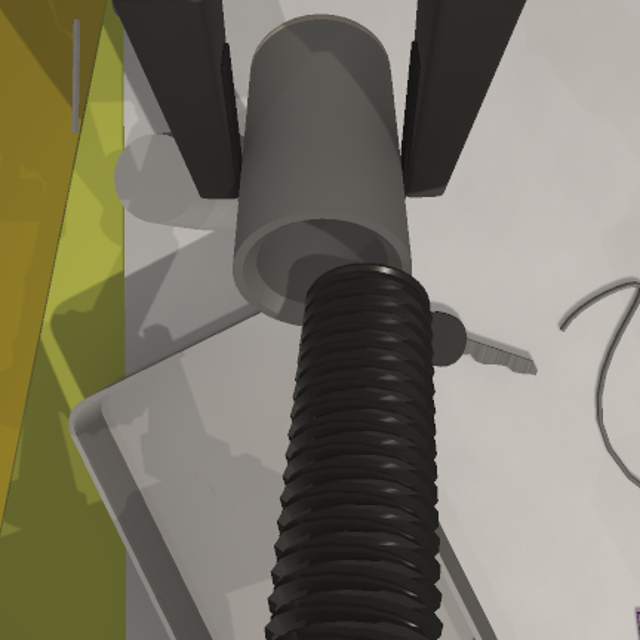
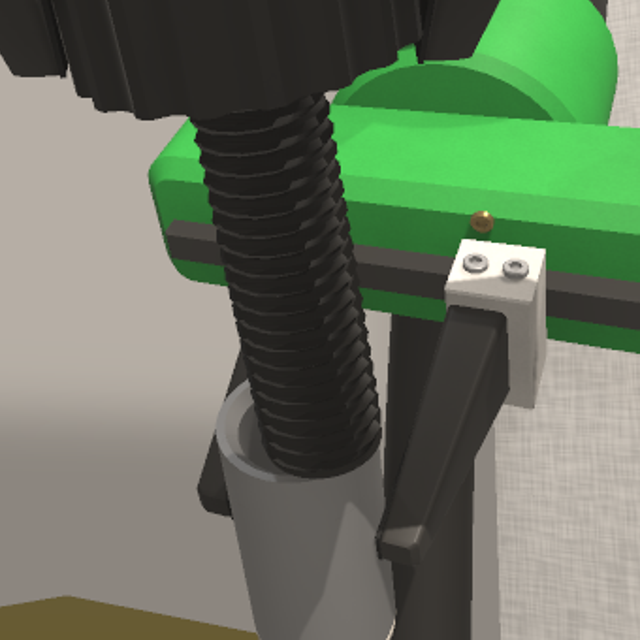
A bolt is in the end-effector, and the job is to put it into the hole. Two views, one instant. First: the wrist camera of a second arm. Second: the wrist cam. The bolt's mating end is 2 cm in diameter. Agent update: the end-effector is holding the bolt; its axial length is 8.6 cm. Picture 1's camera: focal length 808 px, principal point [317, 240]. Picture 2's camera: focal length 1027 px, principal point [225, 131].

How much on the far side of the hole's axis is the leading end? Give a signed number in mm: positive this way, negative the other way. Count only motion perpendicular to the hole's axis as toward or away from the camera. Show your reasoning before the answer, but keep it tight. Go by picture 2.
Picture 2: leading end at [323, 438], hole at [295, 419]
Picture 1: leading end at [367, 303], hole at [322, 274]
Let g be the gap along the axis, d the offset away from picture 2's camera, and s the offset to the right in picture 2
s ≈ 4.2 mm
In picture 2 it looks -3.6 mm out along the axis: 0.71 g + 0.7 d - 0.01 s = -3.6
In picture 1 it looks 4.6 mm out along the axis: 0.76 g - 0.58 d - 0.29 s = 4.6
Solving: g = 2.1 mm, d = -7.2 mm
Answer: -7.2

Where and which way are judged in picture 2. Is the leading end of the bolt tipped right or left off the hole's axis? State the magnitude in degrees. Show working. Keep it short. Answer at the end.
Leading end at [323, 438]
50 mm back along its center line: [270, 165]
If it were straight, that would be at [288, 178]
The difference has a component of 15.4 px left
At about 7.09 px/mm, that's 15.4 / 7.09 = 2.2 mm
Its tail end leans asin(2.2 / 50) = 3° that way, so its leading end points right
Answer: Right, 3 deg

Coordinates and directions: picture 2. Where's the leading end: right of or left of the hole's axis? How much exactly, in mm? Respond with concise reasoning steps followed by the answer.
Leading end at [323, 438], hole at [295, 419]
Gap along the axis ≈ 2.2 mm
Pushed straight in, it lands at [324, 448]
Its miss has a component of 25.2 px right
Scale that way ≈ 6.01 px/mm
Offset = 25.2 / 6.01 = 4.2 mm
Answer: Right, 4.2 mm

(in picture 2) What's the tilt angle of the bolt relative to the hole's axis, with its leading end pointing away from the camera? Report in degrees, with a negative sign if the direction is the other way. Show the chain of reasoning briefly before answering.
If it were straight, the bolt would be seen about 44° from end-on
It's seen about 50° from end-on
Its tail end leans 50 - 44 = 6° away from the camera, so its leading end points toward the camera
Answer: -6
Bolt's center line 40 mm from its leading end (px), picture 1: [356, 554]
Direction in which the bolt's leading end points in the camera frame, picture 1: [0.08, -0.69, 0.72]
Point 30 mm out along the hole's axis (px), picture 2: [273, 278]
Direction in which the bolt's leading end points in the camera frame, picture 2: [0.19, 0.90, 0.39]
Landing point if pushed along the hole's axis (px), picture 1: [367, 292]

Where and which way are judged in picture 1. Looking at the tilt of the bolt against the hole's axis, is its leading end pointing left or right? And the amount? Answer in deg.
Right, 4 deg

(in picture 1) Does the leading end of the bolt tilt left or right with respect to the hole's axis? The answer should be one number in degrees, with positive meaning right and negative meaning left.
+4
